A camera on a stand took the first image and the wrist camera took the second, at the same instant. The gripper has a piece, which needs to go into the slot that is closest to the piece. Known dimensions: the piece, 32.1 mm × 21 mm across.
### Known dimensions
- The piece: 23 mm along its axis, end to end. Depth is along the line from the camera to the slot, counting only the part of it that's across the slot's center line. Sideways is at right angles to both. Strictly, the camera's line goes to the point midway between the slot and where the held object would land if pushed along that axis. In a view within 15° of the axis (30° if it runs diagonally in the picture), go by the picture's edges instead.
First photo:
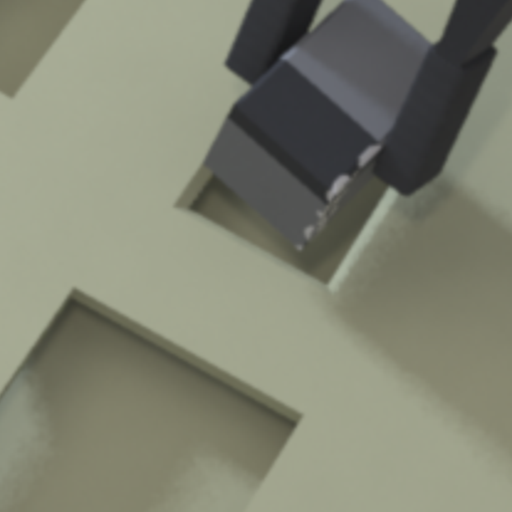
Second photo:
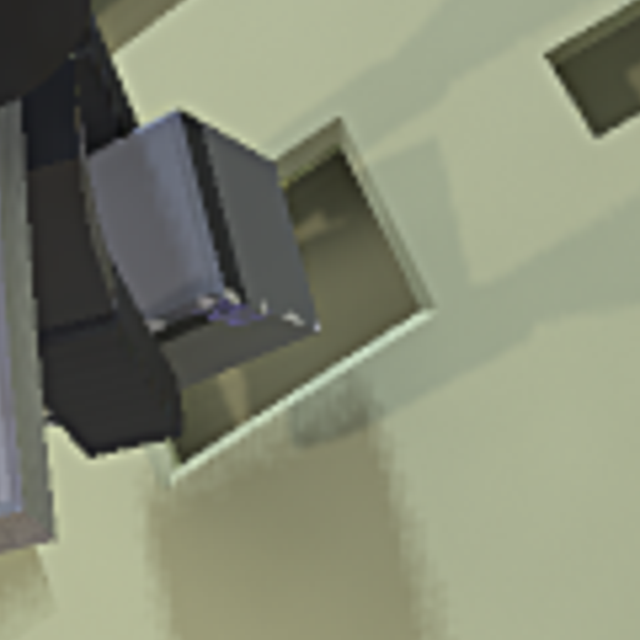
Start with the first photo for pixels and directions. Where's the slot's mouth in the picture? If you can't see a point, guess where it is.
(314, 157)
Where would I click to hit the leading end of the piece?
(313, 146)
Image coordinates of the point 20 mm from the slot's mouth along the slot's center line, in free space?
(334, 96)
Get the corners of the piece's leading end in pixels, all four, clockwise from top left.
(208, 165), (327, 52), (414, 128), (298, 245)
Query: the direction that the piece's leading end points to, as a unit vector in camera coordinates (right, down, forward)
[-0.35, 0.52, 0.78]
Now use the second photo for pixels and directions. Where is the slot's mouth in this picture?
(247, 301)
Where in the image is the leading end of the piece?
(181, 299)
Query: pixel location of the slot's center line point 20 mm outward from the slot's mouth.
(151, 255)
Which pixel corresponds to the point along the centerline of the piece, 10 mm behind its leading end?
(133, 284)
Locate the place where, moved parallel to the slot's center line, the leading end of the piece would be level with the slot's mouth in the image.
(224, 318)
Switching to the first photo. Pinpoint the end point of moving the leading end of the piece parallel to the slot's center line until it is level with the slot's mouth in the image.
(304, 174)
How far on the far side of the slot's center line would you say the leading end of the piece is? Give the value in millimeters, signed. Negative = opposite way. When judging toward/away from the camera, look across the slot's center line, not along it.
-3.6
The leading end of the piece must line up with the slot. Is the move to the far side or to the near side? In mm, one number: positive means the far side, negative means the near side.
3.6
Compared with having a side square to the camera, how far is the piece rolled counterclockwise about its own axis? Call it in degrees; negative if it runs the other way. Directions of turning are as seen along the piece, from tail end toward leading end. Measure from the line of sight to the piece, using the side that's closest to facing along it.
-14
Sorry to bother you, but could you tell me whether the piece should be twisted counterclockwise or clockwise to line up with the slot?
Counterclockwise
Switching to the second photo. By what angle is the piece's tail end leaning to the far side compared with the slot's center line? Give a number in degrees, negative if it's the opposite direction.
-5
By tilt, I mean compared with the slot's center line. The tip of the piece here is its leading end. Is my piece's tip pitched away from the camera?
Yes.
